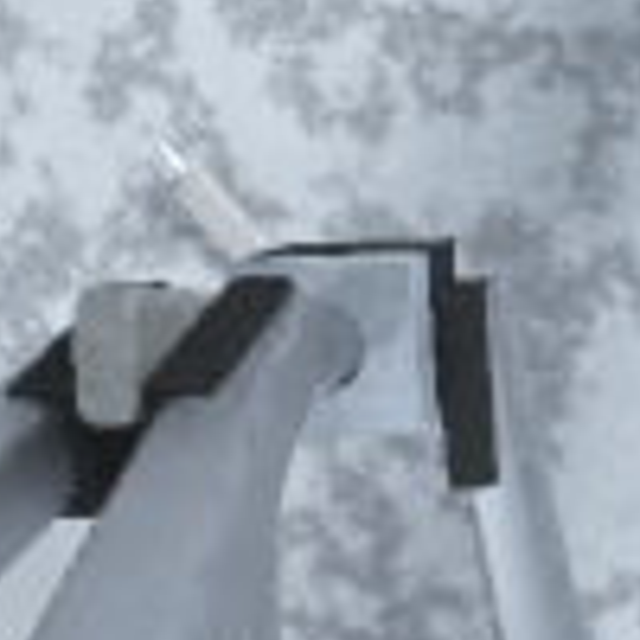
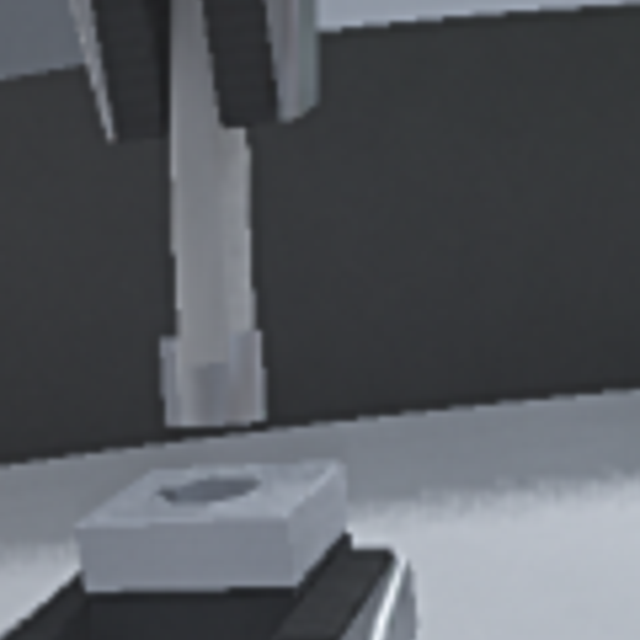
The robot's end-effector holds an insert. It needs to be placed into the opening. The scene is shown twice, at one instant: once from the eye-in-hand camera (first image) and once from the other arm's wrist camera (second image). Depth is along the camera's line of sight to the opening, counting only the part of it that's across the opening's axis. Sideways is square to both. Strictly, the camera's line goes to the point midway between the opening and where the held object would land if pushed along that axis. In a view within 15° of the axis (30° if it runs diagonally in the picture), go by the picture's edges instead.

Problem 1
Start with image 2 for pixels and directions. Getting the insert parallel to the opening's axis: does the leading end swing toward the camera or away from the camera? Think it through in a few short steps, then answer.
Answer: If it were straight, the insert would be seen about 79° from end-on
It's seen about 88° from end-on
Its back end leans 88 - 79 = 9° away from the camera, so its leading end points toward the camera
Answer: Away
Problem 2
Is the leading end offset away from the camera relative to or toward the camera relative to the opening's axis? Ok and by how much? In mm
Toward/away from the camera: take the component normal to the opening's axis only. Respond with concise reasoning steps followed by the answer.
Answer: Image 2: leading end at (222, 423), opening at (212, 489)
Image 1: leading end at (316, 349), opening at (320, 350)
Let g be the gap along the axis, d the offset away from image 2's camera, and s the offset to the right in image 2
s ≈ 2.1 mm
In image 2 it looks 6.8 mm out along the axis: 0.97 g + 0.24 d = 6.8
In image 1 it looks -0.3 mm across the axis (down is positive): -1.0 d + 0.09 s = -0.3
Solving: g = 6.9 mm, d = 0.5 mm
Answer: Away, 0.5 mm
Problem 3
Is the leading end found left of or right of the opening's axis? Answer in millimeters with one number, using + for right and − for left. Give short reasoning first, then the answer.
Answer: Leading end at (222, 423), opening at (212, 489)
Gap along the axis ≈ 6.9 mm
Pushed straight in, it lands at (230, 485)
Its miss has a component of 19.0 px right
Scale that way ≈ 9.18 px/mm
Offset = 19.0 / 9.18 = 2.1 mm
Answer: 2.1
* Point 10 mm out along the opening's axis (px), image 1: (295, 365)
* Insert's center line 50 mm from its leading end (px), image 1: (137, 354)
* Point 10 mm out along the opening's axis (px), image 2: (200, 398)
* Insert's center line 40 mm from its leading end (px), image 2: (208, 52)
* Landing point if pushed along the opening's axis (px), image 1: (333, 339)
